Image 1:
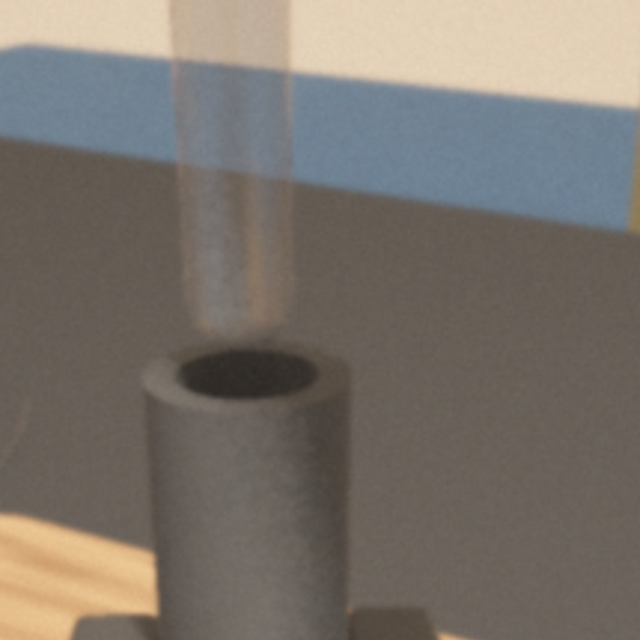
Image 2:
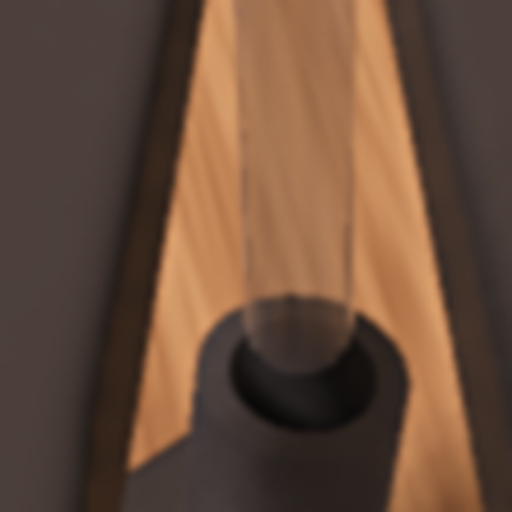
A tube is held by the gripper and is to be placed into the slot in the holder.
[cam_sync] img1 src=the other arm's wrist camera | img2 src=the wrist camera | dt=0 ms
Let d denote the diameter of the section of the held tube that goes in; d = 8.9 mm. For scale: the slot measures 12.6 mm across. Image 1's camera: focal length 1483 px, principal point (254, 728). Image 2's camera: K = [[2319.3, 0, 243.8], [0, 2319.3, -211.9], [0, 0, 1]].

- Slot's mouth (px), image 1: (247, 374)
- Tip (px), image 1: (241, 344)
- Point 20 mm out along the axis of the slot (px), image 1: (241, 129)
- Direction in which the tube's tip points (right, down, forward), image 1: [0.02, 0.75, 0.66]
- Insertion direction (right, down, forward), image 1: [0.02, 0.84, 0.55]
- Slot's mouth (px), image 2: (303, 374)
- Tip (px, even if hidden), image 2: (299, 350)
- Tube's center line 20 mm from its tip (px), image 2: (297, 190)
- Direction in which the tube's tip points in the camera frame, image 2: [0.02, 0.77, 0.63]
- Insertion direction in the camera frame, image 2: [-0.08, 0.83, 0.55]
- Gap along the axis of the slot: 3 mm
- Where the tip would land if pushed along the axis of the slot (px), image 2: (296, 373)
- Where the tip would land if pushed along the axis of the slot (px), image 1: (241, 375)

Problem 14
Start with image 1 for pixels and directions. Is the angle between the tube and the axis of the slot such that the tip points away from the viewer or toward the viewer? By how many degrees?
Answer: 8° away

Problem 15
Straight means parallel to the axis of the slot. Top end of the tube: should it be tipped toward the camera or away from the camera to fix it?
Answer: away

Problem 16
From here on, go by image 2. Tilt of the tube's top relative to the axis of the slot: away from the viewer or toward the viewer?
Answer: Toward
